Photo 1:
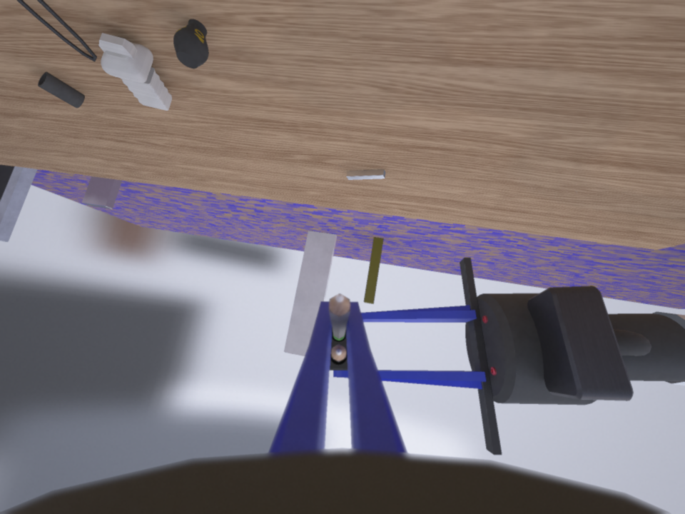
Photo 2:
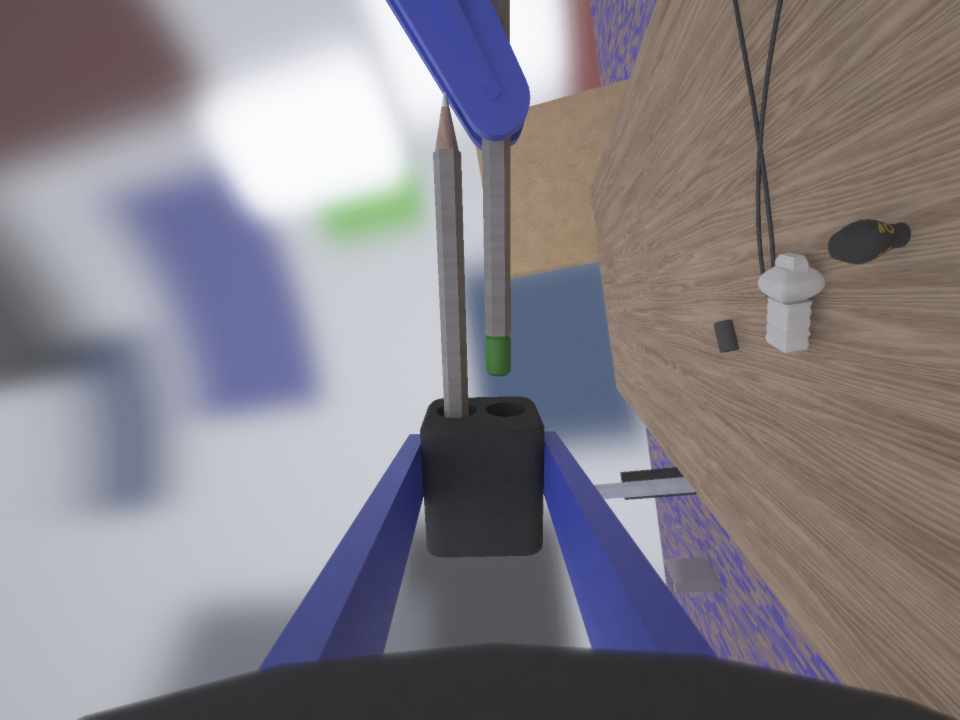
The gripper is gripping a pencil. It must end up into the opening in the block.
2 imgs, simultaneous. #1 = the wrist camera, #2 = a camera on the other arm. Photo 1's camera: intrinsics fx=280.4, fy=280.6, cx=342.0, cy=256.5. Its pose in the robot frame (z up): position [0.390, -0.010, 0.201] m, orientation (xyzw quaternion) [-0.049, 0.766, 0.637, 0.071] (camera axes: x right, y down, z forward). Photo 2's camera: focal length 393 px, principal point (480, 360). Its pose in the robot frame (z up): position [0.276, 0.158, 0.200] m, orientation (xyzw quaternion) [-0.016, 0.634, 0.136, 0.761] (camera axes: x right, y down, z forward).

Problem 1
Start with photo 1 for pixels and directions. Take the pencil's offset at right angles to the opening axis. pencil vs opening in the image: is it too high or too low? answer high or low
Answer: low
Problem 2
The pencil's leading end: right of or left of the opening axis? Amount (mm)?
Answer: Right, 0.1 mm
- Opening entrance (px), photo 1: (338, 332)
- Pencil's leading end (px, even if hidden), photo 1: (339, 334)
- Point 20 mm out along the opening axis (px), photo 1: (338, 329)
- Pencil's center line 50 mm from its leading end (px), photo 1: (339, 325)
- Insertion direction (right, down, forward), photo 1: [-0.01, 0.34, 0.94]
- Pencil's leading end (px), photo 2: (498, 374)
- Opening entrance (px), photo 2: (505, 409)
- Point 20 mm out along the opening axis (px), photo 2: (505, 346)
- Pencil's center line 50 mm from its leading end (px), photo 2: (496, 199)
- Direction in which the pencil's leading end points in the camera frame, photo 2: [0.02, 0.97, 0.23]
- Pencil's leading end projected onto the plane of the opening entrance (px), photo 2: (498, 409)
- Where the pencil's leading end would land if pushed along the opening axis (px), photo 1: (338, 335)
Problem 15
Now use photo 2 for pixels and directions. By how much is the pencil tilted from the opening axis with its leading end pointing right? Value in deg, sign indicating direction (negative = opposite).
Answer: 0.0
